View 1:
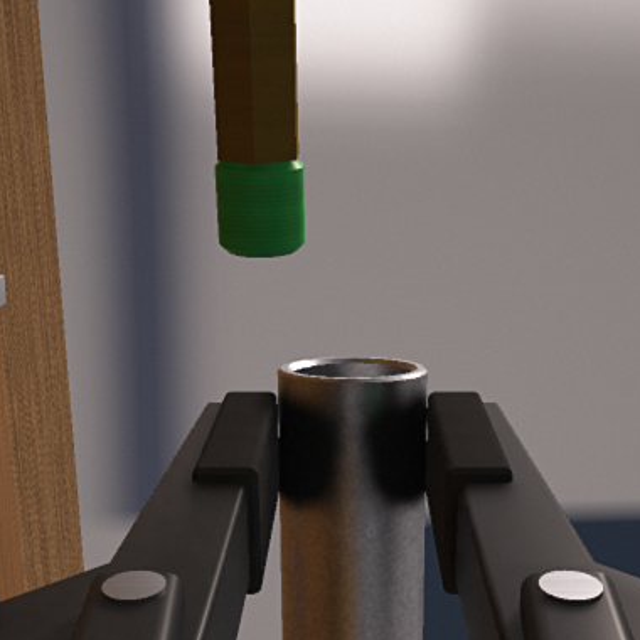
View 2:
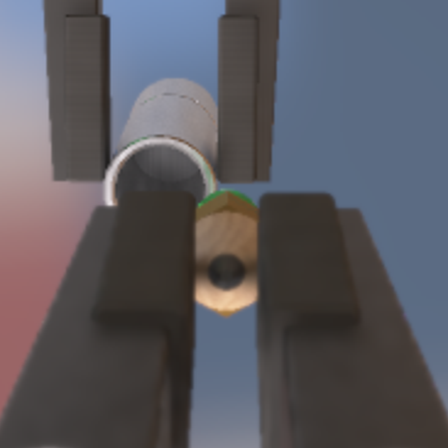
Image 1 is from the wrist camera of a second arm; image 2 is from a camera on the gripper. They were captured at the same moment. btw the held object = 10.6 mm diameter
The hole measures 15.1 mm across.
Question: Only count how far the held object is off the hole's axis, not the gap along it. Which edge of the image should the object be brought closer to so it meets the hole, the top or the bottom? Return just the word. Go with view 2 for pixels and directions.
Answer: top
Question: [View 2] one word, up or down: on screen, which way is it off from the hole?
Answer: down
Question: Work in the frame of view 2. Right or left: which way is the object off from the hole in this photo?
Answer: It's off to the right.
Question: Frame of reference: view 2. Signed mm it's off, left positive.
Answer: -11 mm
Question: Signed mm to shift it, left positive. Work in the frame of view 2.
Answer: 11 mm
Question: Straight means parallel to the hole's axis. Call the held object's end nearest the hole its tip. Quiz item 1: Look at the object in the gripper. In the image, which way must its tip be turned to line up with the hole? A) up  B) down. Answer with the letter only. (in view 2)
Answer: A
